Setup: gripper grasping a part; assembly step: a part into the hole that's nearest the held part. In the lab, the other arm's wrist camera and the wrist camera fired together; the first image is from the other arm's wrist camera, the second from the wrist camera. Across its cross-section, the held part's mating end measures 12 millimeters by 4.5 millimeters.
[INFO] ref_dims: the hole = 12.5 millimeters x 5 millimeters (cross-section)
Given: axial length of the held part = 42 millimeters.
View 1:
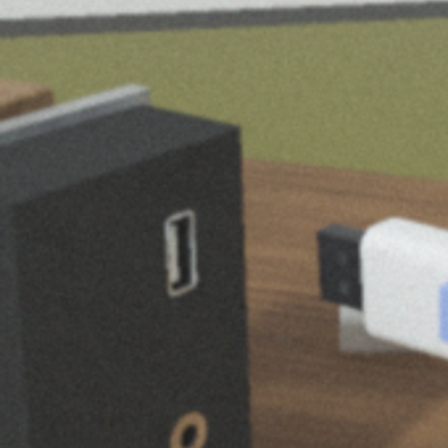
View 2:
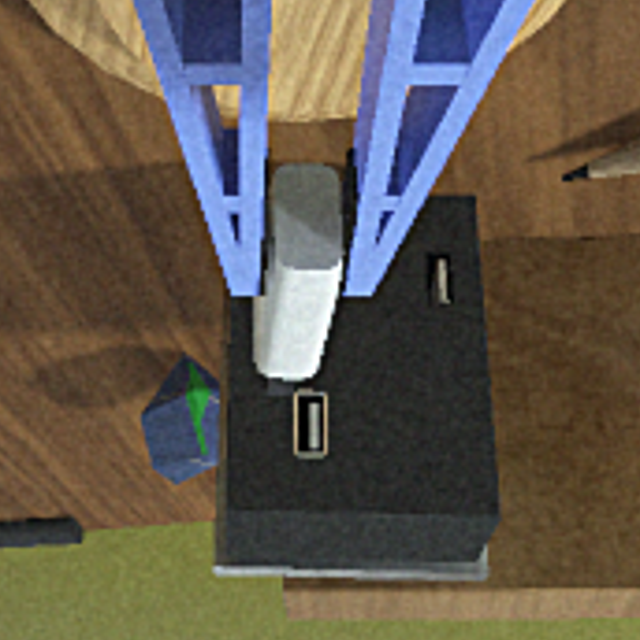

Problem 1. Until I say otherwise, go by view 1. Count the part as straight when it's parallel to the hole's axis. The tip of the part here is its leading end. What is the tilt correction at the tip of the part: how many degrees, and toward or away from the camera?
3° toward the camera
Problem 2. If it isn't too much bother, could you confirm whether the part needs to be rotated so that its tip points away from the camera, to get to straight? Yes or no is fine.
No
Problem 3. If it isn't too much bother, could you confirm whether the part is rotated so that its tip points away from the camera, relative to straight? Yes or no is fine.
Yes
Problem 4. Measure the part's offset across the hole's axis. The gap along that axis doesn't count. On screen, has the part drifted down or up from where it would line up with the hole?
Up
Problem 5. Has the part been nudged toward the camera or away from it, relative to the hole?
Away from it
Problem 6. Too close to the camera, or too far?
Too far.
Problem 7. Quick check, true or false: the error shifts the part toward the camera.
False
